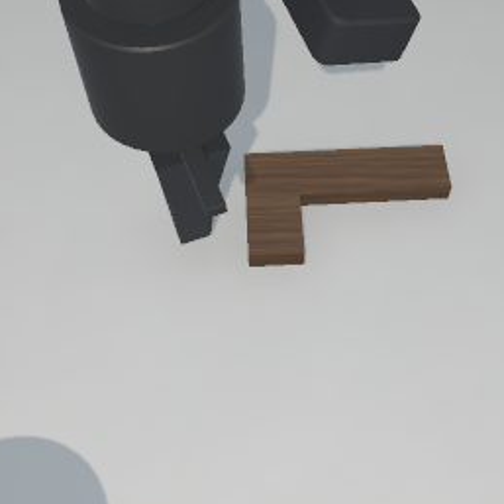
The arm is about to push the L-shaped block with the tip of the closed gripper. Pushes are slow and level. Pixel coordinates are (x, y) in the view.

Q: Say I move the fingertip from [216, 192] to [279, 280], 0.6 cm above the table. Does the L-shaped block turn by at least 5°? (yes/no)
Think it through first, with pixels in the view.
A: In the view, it goes mostly down.
The center of mass is at [328, 189].
The push's line passes left of the center of mass.
Pushing down, left of the center of mass, turns it counterclockwise.
Answer: yes
